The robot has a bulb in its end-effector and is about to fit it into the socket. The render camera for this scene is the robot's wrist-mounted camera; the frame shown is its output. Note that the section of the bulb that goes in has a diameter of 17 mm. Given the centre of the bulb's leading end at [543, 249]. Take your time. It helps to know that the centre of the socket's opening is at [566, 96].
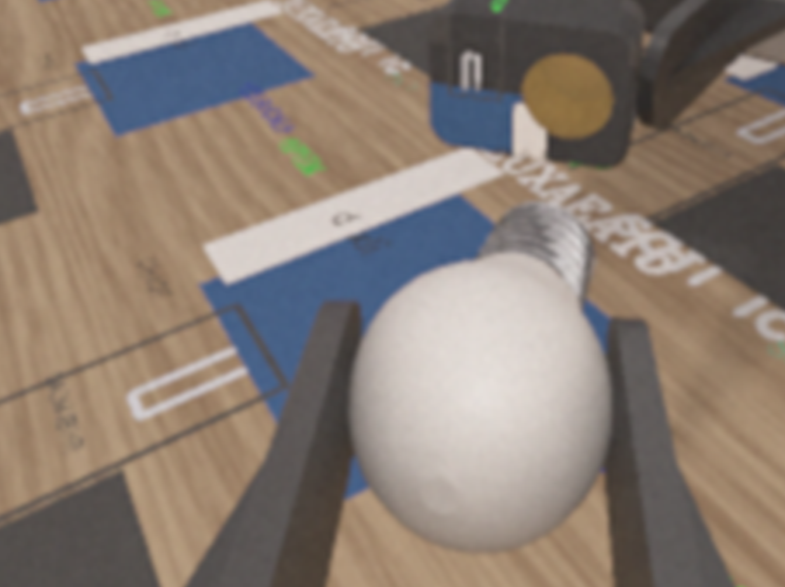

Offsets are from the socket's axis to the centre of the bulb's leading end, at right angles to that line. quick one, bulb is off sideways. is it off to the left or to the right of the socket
to the right

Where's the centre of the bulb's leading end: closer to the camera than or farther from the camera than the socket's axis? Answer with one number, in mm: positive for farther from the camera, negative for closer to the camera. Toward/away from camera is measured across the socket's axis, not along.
5.7

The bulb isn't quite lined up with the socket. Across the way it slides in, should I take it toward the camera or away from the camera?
toward

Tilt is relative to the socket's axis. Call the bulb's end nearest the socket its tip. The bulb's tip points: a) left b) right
b

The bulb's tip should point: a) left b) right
a

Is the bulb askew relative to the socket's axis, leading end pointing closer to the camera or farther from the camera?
farther

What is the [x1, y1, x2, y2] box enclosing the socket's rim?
[522, 54, 612, 137]

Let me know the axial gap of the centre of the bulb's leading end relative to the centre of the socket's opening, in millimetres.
40.1 mm

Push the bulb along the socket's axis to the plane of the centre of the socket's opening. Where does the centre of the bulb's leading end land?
[583, 131]

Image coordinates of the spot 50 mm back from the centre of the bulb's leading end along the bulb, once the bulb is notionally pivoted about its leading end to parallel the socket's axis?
[452, 517]
